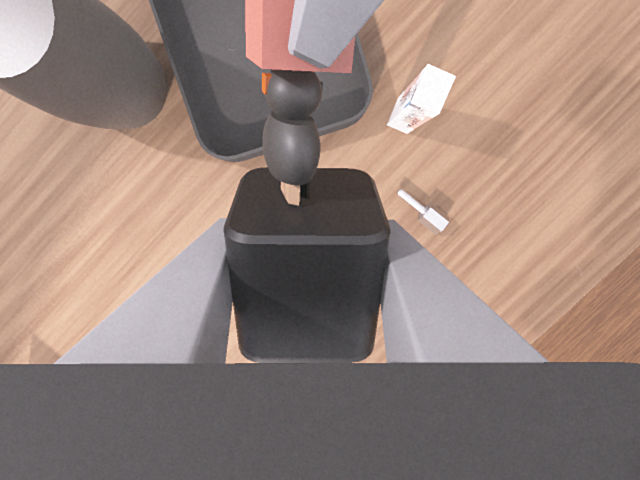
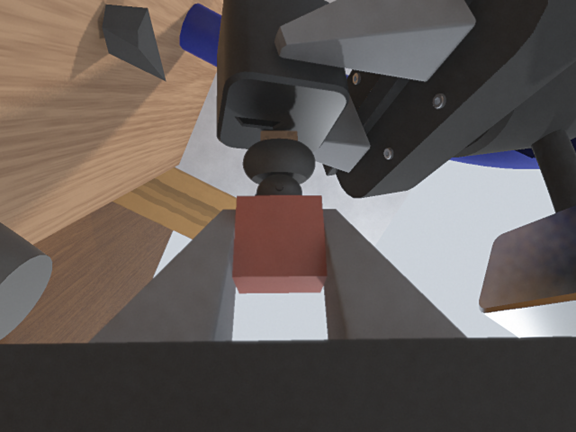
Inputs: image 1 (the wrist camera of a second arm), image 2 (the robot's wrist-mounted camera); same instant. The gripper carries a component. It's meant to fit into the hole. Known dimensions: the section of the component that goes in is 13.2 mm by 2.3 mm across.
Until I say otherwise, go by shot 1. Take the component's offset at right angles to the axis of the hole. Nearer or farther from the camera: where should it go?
farther

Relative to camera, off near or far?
Near

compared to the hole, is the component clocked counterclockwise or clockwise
counterclockwise

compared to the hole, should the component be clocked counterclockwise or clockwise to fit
clockwise

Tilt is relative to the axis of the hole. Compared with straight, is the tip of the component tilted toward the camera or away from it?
The tip is tilted 4.0° toward the camera.
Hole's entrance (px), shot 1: (300, 184)
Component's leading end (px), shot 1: (288, 195)
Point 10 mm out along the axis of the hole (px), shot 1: (300, 149)
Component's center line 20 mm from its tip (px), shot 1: (291, 116)
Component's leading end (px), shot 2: (279, 132)
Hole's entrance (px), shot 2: (259, 123)
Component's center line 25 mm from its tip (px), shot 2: (279, 192)
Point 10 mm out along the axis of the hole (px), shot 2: (260, 148)
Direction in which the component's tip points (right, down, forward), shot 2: [-0.02, -0.89, 0.45]
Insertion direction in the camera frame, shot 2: [-0.07, -0.92, 0.38]
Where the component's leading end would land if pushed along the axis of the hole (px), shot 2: (278, 131)
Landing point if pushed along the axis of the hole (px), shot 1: (288, 197)
